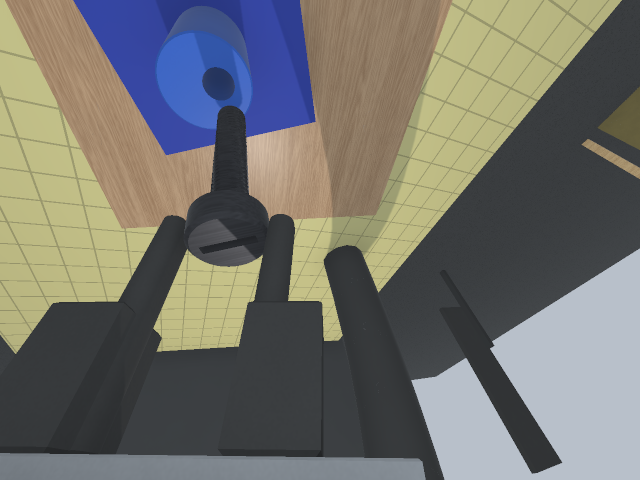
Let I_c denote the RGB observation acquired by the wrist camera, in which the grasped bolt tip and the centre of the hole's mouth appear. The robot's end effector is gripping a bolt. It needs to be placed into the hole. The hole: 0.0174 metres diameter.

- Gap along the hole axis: 10.4 mm
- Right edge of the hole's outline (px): x=234, y=87
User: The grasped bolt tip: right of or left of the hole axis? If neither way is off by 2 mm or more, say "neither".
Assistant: Right
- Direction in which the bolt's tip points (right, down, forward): [-0.19, -0.75, 0.63]
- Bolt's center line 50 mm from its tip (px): x=230, y=169
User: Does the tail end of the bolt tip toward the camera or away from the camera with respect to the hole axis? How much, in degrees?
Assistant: Away, 3°
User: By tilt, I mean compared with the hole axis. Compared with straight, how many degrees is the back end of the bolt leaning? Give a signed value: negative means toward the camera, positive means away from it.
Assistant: +3°
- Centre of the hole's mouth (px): x=218, y=84
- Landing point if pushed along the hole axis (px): x=231, y=111
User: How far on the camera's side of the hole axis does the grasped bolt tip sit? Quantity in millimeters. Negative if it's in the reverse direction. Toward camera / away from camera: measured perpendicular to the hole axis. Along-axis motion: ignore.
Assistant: -13.8
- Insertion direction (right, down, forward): [-0.22, -0.72, 0.66]
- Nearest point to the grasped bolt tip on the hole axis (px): x=218, y=91
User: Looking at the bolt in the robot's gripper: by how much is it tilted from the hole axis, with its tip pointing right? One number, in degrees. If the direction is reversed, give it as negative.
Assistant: 1
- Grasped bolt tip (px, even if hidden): x=231, y=118
